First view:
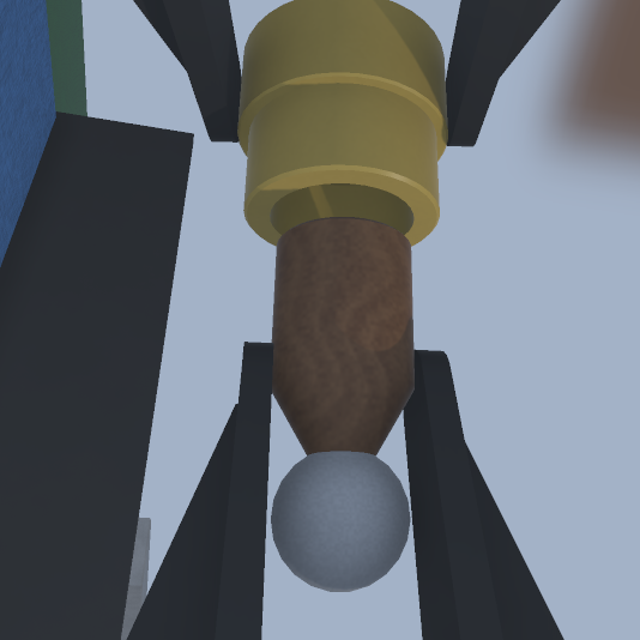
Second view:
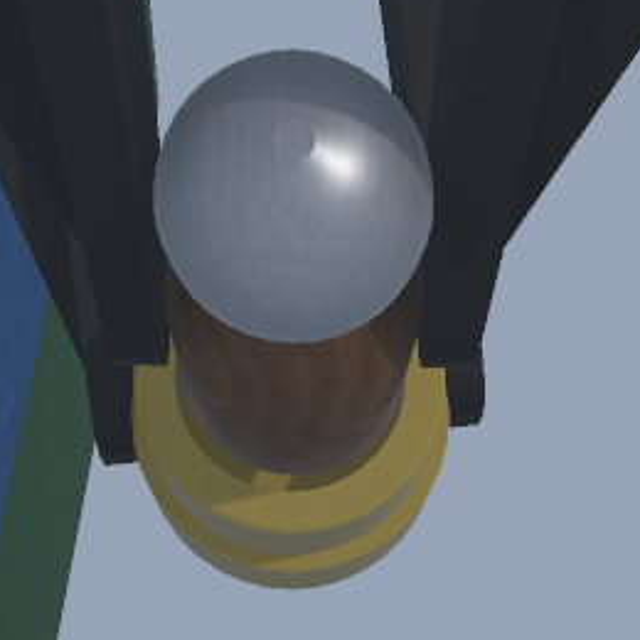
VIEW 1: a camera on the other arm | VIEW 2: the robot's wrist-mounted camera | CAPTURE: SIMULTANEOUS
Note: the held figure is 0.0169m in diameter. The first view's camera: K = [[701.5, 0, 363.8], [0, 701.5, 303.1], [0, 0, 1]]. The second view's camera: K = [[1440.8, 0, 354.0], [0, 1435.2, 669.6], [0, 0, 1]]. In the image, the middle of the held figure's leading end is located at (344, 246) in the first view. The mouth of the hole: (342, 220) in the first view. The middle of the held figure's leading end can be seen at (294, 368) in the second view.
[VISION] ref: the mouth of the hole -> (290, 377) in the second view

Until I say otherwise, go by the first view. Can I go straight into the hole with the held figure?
Yes. It's lined up and straight, so guide it straight in.

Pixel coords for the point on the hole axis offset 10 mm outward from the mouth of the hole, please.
(341, 293)

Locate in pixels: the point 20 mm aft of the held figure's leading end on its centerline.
(342, 403)

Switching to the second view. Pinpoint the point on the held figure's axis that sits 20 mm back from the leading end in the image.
(294, 279)

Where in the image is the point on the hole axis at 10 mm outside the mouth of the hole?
(289, 340)

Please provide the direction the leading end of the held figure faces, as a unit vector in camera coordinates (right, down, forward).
[-0.04, 0.07, 1.00]

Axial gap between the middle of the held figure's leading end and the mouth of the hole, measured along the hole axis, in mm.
3.5 mm

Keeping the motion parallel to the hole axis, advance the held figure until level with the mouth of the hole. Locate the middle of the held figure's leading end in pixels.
(294, 380)

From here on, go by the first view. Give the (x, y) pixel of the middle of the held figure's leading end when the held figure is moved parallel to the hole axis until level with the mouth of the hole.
(344, 221)
